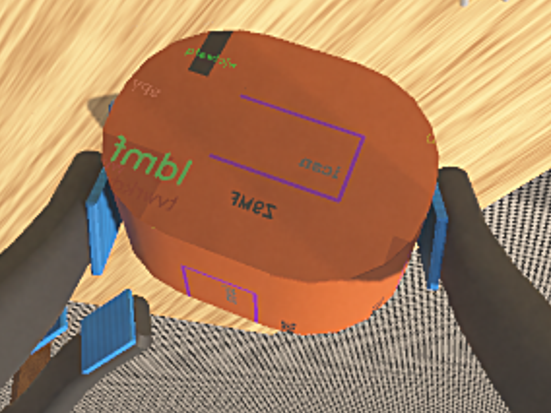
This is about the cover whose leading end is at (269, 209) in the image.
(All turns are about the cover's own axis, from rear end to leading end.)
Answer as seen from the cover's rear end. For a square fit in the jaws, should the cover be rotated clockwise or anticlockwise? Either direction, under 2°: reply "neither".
anticlockwise
